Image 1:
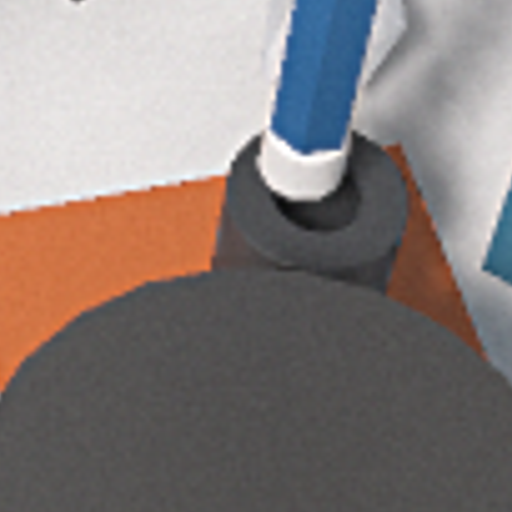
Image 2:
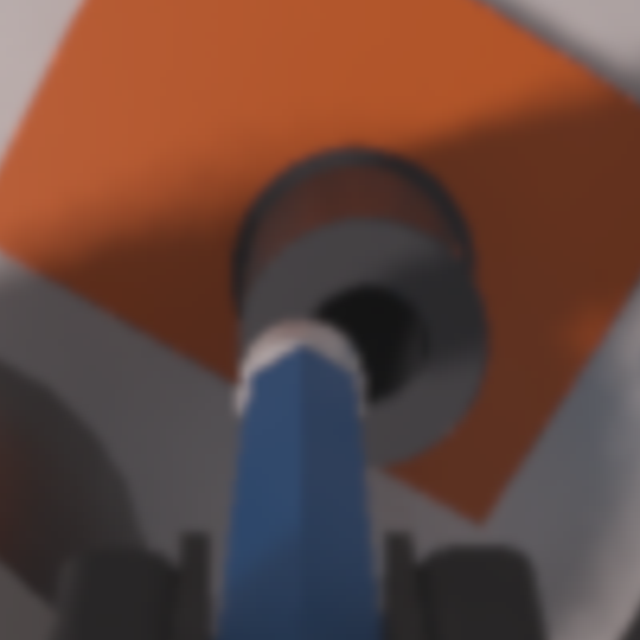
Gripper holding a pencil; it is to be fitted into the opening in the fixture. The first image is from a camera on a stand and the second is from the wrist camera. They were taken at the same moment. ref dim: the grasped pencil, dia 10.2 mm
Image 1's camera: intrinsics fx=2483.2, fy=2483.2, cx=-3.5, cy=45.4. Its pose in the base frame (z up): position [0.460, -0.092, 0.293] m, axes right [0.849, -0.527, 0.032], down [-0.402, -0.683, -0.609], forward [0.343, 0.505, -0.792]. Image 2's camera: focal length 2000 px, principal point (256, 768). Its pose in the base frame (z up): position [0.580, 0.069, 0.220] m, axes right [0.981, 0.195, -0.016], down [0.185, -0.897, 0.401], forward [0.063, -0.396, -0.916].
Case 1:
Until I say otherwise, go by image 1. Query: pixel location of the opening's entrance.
(317, 193)
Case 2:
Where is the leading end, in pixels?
(300, 168)
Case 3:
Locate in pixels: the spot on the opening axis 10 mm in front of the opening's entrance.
(328, 147)
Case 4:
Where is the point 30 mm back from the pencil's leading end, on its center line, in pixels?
(333, 17)
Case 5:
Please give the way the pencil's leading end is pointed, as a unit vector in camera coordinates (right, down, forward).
[-0.03, 0.61, 0.80]
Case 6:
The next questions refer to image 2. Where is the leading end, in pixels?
(301, 377)
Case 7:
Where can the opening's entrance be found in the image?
(364, 346)
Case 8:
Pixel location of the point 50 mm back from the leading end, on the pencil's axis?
(299, 549)
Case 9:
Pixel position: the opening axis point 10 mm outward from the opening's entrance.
(368, 370)
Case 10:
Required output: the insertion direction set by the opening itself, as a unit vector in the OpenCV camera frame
[0.02, -0.40, 0.92]
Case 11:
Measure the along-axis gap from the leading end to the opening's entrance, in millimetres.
11 mm
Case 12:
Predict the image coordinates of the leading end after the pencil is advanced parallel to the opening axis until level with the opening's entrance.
(301, 350)
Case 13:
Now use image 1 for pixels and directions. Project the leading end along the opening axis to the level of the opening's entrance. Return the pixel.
(288, 221)
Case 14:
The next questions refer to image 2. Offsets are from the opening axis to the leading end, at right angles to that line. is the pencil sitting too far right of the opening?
no
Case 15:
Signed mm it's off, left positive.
6 mm
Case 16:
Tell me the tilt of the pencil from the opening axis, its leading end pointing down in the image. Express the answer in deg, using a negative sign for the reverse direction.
0.0
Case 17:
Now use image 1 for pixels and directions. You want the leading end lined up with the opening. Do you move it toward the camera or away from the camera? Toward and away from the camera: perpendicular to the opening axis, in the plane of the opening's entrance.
Away
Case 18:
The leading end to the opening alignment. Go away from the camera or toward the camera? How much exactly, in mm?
Away, 5 mm
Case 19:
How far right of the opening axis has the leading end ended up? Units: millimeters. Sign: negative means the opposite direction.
-3
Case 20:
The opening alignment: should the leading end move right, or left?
Right
